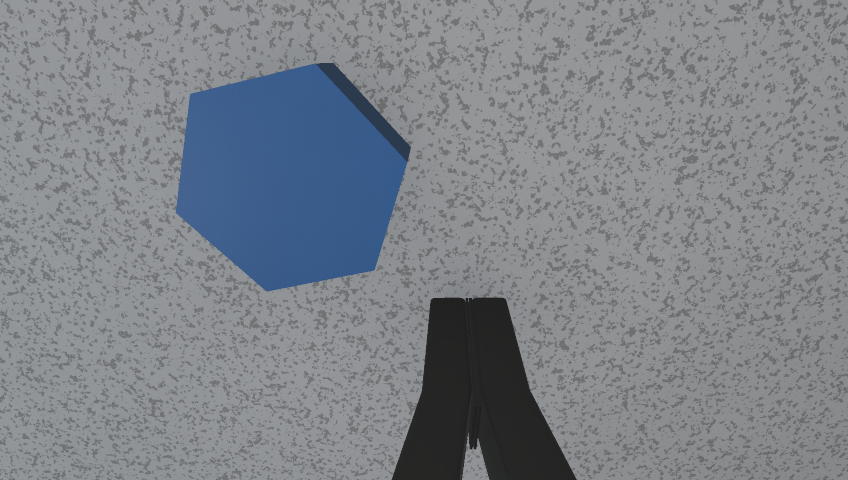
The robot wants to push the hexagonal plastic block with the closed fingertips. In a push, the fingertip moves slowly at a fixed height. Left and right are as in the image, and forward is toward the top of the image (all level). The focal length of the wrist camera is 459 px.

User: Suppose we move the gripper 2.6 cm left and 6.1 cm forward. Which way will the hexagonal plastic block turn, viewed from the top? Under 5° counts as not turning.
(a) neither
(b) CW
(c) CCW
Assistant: c

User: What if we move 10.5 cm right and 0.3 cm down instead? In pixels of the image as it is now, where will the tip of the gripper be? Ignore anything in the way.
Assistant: (822, 320)
